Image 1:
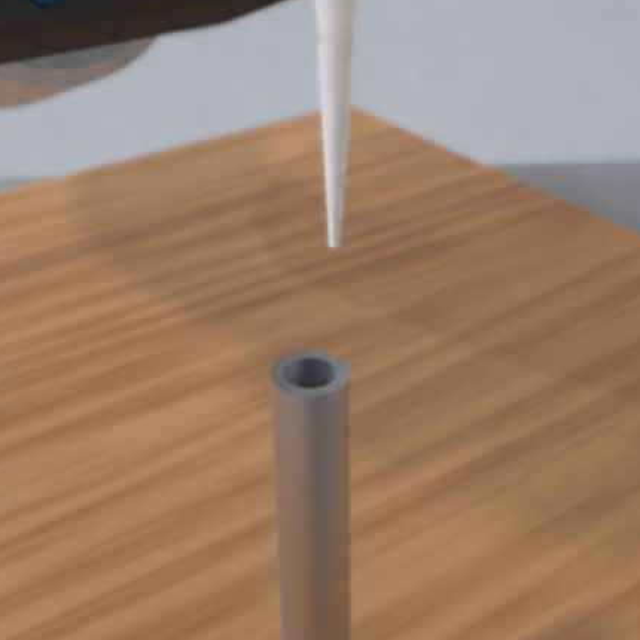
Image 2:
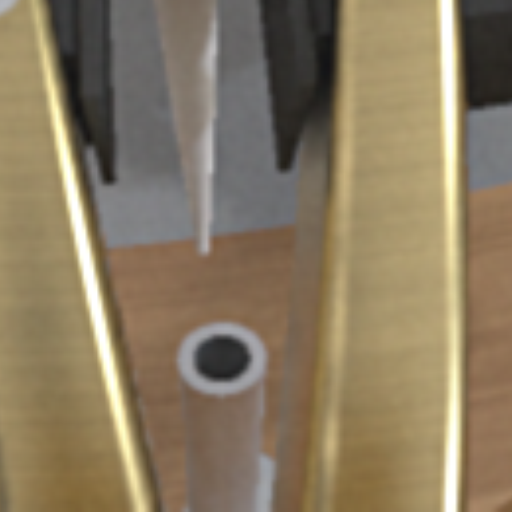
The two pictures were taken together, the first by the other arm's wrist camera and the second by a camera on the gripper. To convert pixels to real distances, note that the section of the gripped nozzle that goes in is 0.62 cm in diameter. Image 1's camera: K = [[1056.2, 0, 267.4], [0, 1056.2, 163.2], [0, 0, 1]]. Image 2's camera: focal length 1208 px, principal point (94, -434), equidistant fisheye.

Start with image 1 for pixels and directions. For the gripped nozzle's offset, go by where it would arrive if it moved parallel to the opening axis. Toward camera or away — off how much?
2.1 mm toward the camera.

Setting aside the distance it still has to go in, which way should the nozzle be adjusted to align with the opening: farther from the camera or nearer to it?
Farther

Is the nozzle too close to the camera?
Yes.

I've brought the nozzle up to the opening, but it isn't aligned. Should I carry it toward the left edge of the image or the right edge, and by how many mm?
The left edge, 3.1 mm
